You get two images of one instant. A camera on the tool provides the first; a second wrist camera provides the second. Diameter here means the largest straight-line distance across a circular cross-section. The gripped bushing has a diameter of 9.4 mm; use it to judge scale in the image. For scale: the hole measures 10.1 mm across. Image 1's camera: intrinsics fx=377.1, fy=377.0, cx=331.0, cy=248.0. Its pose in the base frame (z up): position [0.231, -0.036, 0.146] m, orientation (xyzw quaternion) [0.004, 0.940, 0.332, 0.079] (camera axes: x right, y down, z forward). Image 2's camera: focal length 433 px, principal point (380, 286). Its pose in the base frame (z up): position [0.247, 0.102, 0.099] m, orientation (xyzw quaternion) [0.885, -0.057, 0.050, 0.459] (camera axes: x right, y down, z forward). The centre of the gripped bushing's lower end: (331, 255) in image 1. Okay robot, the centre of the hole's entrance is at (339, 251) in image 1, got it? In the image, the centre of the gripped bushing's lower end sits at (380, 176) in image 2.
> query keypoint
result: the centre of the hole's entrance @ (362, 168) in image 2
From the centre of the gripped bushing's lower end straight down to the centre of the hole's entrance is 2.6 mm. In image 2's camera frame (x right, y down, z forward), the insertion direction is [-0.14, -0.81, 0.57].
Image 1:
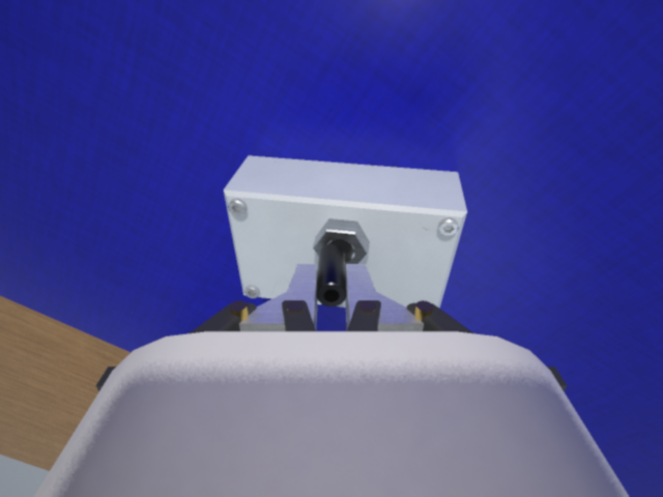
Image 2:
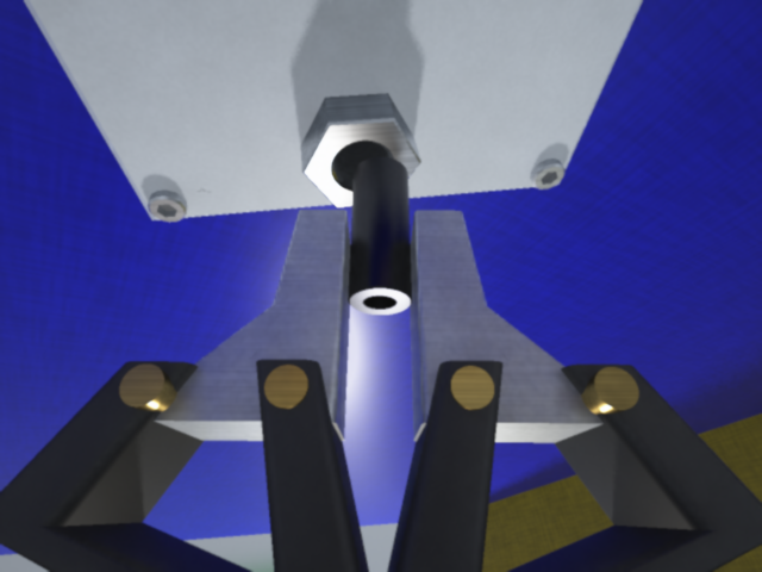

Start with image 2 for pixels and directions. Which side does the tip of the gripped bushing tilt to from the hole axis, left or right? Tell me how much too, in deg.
Right, 9 deg
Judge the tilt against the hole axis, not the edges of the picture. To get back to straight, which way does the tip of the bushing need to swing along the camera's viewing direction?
Away from the camera
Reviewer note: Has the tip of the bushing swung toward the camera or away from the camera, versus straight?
The tip has swung 7° toward the camera.
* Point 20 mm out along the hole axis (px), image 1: (332, 289)
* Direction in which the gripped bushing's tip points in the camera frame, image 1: [0.00, -0.52, 0.86]
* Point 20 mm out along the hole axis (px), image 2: (378, 256)
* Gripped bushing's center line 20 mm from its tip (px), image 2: (380, 279)
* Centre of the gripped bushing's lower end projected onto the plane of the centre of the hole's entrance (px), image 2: (378, 166)
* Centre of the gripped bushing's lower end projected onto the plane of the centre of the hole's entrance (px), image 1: (332, 250)
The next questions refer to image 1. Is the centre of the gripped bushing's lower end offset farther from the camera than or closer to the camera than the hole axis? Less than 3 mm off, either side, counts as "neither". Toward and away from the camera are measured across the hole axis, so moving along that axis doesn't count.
neither
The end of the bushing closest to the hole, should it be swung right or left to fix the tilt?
It should be swung right.
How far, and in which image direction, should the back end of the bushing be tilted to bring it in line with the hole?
7° to the left
